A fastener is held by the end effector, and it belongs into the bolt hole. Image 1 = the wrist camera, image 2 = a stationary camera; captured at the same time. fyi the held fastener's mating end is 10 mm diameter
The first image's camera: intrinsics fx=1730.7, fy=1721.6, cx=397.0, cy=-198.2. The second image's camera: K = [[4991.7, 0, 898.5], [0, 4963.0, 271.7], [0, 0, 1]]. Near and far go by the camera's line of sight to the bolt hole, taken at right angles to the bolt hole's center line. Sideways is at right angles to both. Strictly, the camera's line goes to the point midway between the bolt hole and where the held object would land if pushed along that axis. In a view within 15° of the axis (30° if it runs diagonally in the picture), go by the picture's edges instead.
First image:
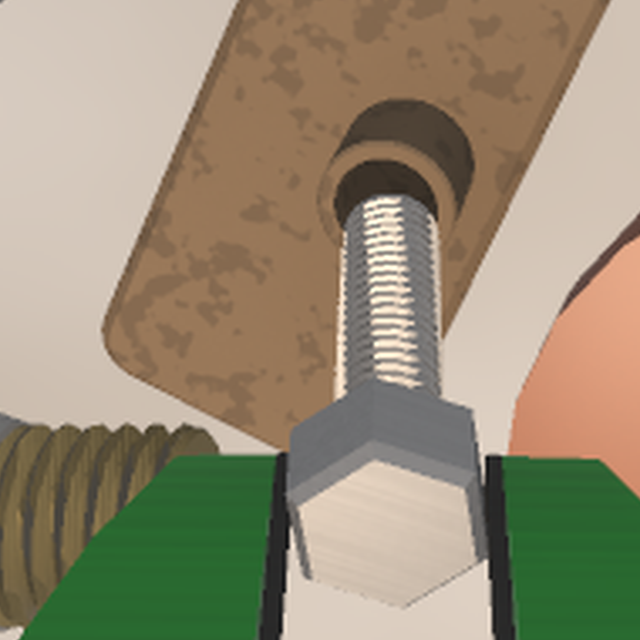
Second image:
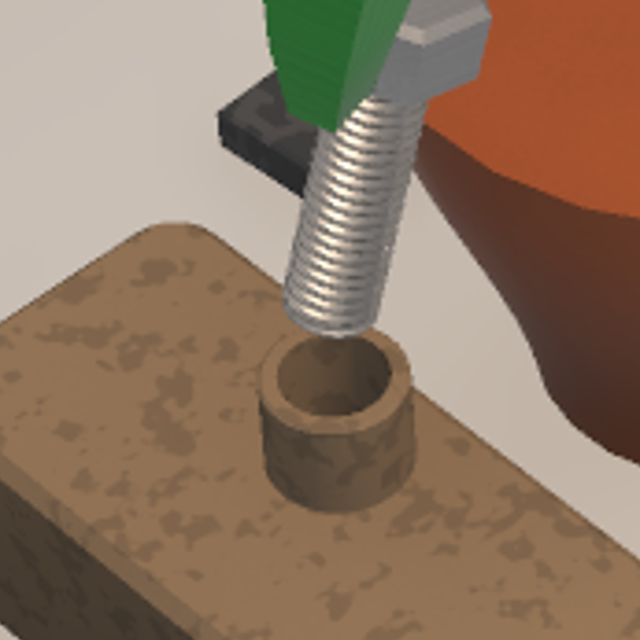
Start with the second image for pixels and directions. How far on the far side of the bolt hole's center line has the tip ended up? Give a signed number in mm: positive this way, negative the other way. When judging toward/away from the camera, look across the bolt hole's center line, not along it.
2.4
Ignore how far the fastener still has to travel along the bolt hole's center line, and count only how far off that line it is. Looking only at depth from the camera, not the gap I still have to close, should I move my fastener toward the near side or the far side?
Toward the near side.
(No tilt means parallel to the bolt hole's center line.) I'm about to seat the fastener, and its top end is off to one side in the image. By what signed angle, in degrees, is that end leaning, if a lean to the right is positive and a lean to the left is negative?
13°
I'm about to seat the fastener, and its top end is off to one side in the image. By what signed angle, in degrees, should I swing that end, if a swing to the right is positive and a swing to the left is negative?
-13°
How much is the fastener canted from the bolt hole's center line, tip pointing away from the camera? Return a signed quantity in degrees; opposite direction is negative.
-6
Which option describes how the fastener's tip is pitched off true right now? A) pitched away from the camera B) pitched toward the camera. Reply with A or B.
B
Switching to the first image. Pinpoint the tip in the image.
(390,231)
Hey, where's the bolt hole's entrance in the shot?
(385,208)
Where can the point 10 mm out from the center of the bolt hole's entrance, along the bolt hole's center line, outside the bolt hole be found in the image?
(365,250)
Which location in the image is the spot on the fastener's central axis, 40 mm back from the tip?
(388,518)
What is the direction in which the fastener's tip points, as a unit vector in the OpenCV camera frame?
[0.00, -0.36, 0.93]
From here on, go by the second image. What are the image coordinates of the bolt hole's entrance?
(334,374)
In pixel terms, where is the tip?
(329,308)
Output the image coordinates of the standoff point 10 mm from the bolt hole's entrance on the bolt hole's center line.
(328,307)
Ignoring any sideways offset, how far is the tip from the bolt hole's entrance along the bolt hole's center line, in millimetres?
7.4 mm
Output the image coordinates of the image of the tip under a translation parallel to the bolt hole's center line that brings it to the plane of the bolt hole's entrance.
(333,357)
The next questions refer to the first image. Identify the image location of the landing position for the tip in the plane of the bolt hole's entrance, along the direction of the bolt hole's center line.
(404,200)
